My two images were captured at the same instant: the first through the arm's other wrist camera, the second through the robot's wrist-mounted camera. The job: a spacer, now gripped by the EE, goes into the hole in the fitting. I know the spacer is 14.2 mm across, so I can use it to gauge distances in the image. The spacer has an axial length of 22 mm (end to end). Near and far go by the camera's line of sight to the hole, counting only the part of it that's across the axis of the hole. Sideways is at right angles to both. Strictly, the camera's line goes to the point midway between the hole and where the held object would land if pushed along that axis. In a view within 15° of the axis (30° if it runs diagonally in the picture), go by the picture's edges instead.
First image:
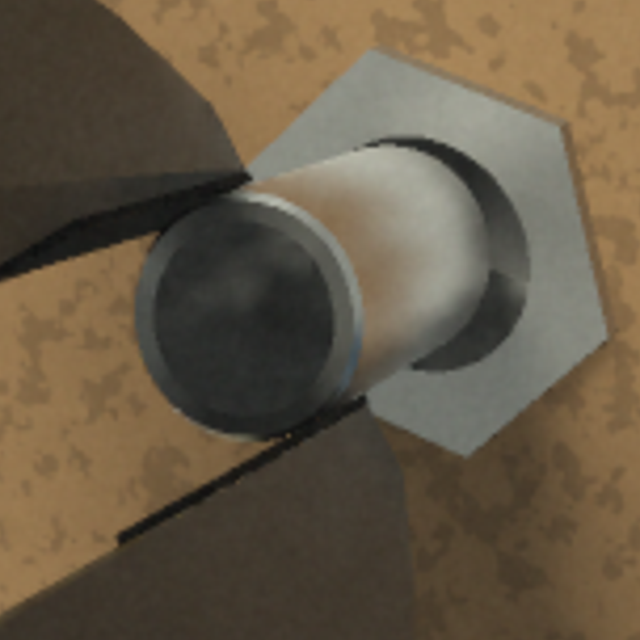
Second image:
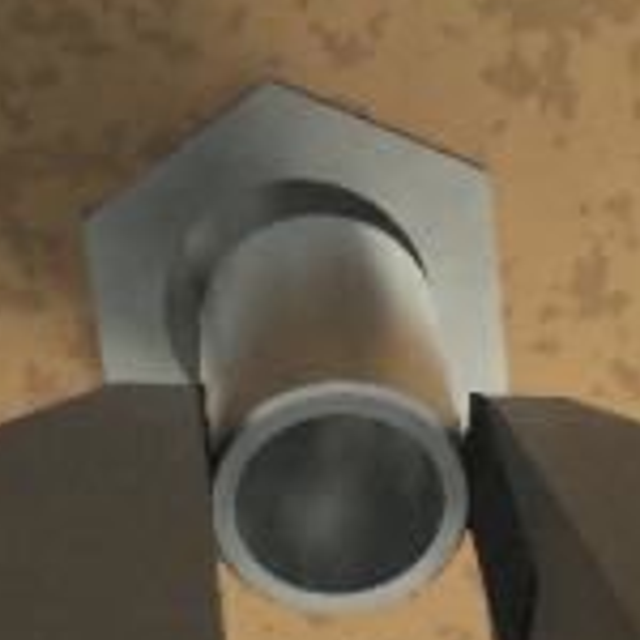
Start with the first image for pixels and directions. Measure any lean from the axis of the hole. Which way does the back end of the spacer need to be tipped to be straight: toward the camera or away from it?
The back end needs to be tipped away from the camera.

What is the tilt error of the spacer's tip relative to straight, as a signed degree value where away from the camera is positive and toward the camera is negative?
+10°

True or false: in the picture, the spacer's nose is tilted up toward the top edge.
False

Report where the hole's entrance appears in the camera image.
(418, 254)

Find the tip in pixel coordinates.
(389, 252)

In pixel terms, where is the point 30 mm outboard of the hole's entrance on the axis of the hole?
(159, 429)

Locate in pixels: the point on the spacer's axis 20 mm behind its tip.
(256, 312)

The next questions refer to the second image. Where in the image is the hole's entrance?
(296, 310)

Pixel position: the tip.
(316, 322)

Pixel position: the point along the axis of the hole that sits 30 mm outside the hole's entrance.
(288, 474)

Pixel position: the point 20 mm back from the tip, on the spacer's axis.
(337, 489)

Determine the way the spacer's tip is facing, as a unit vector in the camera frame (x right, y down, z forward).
[0.01, -0.48, 0.88]

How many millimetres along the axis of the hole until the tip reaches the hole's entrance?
3 mm

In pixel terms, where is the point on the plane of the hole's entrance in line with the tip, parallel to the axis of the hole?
(316, 310)

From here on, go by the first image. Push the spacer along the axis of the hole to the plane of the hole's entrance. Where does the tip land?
(408, 239)

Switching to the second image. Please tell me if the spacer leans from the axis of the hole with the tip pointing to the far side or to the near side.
near side

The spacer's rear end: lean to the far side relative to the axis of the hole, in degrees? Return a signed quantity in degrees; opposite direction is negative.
10

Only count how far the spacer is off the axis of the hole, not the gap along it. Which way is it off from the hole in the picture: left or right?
Right

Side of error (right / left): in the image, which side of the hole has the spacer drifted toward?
Right
